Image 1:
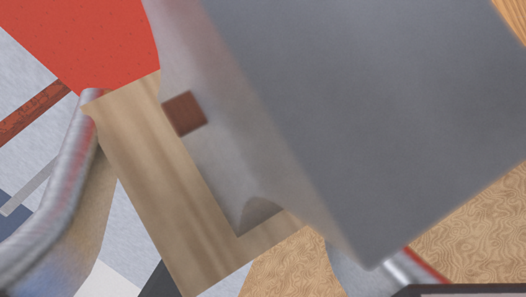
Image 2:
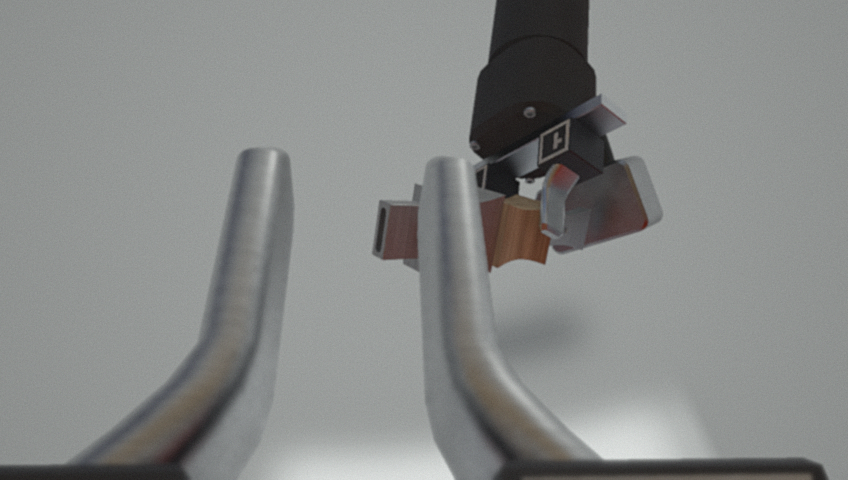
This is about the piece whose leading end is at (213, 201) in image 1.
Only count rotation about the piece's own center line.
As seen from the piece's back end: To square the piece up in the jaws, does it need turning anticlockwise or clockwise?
clockwise
